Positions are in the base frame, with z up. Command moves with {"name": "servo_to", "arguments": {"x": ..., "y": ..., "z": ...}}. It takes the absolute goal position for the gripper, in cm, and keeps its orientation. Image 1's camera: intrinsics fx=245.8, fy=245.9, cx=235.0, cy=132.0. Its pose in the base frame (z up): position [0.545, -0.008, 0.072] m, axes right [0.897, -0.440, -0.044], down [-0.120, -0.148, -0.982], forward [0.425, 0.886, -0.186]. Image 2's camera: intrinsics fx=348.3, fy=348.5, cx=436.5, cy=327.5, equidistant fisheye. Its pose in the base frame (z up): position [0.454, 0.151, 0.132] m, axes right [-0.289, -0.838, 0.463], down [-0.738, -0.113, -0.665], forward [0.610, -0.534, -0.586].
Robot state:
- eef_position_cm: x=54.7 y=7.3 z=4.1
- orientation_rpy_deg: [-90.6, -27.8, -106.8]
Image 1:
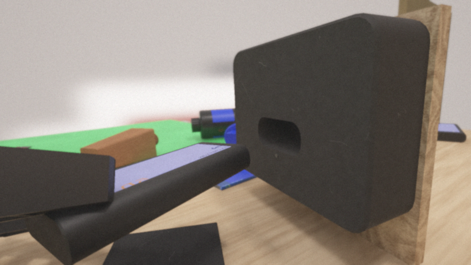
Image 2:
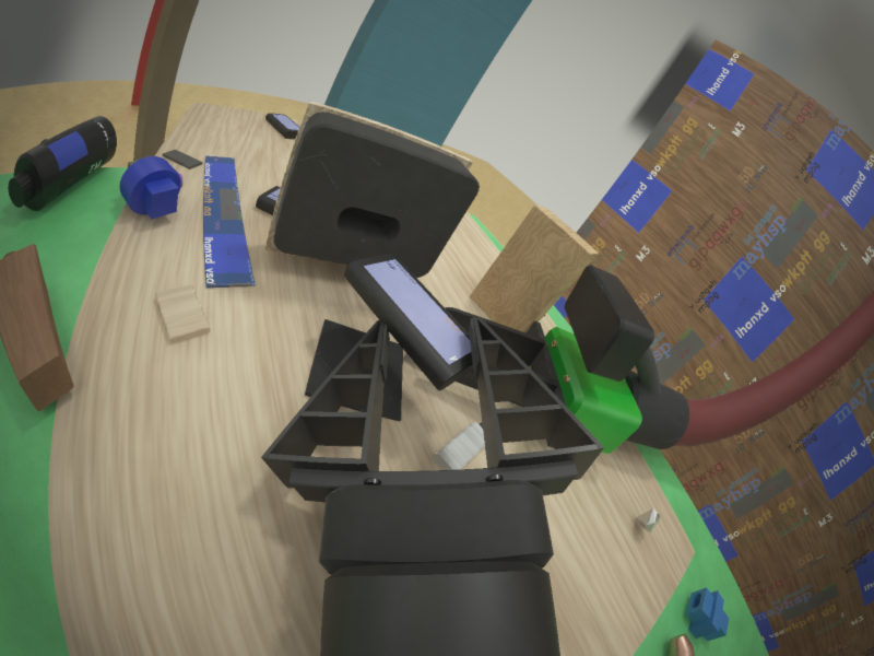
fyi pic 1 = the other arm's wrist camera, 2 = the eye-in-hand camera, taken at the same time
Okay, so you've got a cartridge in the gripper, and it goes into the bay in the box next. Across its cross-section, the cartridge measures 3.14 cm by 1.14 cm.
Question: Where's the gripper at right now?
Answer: x=54.7 y=7.3 z=4.1
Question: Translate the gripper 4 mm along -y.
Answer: {"name": "servo_to", "arguments": {"x": 54.7, "y": 6.9, "z": 4.1}}
